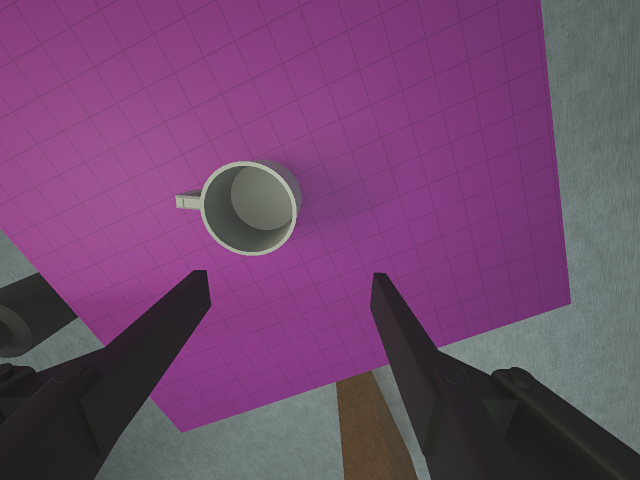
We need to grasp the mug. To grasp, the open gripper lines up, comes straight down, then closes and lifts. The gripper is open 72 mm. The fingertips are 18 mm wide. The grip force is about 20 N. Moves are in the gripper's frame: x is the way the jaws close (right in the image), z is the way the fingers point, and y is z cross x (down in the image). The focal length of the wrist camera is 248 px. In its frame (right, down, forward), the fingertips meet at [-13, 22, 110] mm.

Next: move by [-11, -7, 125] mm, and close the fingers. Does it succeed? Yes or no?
Yes

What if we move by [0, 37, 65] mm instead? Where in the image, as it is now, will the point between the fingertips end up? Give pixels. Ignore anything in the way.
[299, 288]

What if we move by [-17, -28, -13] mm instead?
[239, 239]

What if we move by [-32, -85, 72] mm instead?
[247, 104]

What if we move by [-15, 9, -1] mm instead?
[257, 307]

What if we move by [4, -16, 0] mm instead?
[299, 256]

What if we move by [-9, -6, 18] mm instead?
[276, 260]

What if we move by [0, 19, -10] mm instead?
[289, 340]

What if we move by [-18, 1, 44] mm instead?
[268, 254]
